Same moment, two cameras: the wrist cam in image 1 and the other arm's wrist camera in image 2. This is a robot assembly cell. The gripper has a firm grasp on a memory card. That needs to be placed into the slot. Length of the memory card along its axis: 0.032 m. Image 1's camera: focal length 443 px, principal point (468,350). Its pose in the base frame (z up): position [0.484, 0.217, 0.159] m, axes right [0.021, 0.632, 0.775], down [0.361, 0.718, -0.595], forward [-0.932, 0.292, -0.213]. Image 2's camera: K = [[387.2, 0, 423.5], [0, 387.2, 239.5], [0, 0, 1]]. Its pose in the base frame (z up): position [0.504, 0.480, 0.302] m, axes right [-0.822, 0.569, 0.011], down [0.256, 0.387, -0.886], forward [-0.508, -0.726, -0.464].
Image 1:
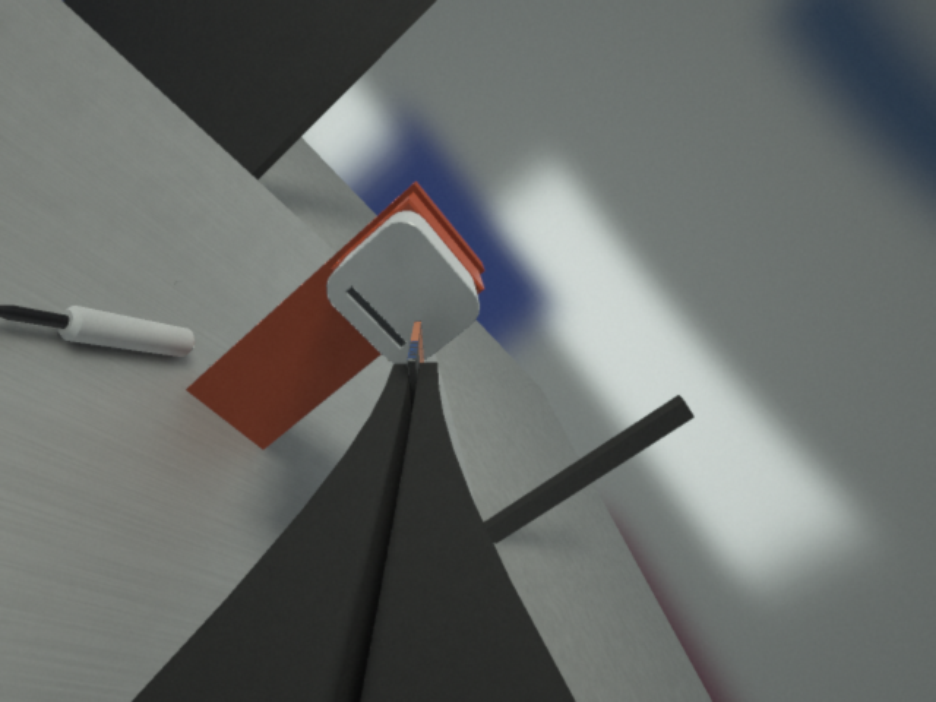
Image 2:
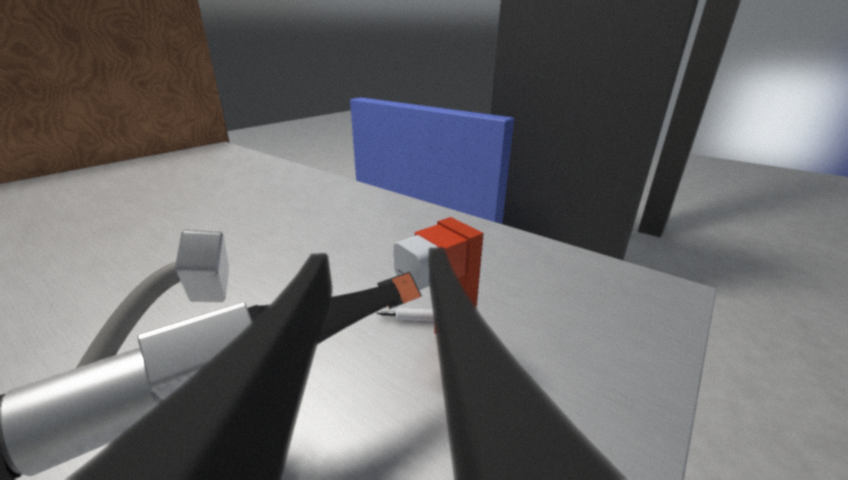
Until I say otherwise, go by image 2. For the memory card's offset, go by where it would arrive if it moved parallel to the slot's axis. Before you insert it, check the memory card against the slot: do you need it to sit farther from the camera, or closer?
Farther
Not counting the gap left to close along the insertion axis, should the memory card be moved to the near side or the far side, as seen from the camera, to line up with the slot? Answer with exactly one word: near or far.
far
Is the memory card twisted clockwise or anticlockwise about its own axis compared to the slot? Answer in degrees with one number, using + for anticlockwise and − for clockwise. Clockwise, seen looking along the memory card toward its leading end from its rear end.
-37
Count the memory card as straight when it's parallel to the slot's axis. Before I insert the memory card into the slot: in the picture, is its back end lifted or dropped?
Lifted
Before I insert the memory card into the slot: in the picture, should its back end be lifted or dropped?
Dropped
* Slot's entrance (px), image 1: (377,318)
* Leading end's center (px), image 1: (420,356)
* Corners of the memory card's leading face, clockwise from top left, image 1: (414,320), (421,320), (426,389), (420,389)
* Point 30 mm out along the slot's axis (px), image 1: (362,359)
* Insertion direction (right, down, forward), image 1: [-0.06, -0.41, 0.91]
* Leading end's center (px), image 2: (415,284)
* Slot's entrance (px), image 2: (405,276)
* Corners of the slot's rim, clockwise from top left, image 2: (397,269), (414,281), (414,283), (398,271)
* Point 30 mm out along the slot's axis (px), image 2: (377,288)
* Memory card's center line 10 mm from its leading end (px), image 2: (405,287)
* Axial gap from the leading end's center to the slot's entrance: 2.6 mm
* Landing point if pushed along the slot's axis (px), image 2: (418,282)
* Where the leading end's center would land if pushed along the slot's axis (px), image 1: (420,352)
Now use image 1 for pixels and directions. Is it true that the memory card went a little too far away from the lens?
Yes
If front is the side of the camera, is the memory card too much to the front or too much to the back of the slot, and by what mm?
Too much to the back, 8.6 mm.
